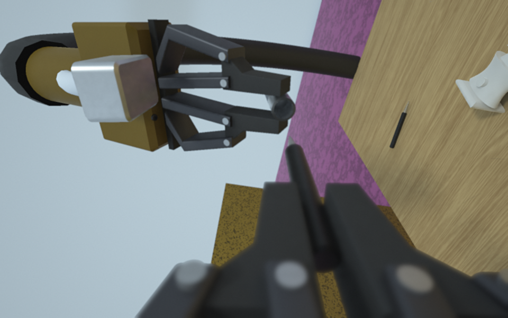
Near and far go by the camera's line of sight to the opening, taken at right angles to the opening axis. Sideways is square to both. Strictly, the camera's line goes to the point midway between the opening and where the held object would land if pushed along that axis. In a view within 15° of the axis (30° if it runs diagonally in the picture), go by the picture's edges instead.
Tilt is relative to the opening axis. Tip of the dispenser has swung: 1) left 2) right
2

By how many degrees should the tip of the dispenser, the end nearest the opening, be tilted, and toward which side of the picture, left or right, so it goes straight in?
3.1° to the left

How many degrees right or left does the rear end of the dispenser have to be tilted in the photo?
3.1° right.

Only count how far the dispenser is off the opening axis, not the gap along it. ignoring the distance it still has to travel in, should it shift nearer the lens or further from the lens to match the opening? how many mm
nearer the lens, 7 mm

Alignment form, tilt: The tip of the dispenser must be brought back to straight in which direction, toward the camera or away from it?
The tip must be brought back 6.1° toward the camera.

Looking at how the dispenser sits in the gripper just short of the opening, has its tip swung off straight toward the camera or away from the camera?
Its tip has swung 6.1° away from the camera.

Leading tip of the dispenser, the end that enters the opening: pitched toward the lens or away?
Away

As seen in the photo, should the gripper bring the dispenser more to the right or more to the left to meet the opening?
It should bring it more to the right.

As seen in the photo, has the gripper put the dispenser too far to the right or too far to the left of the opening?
It has put it too far to the left.

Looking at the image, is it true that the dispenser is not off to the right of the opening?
Yes
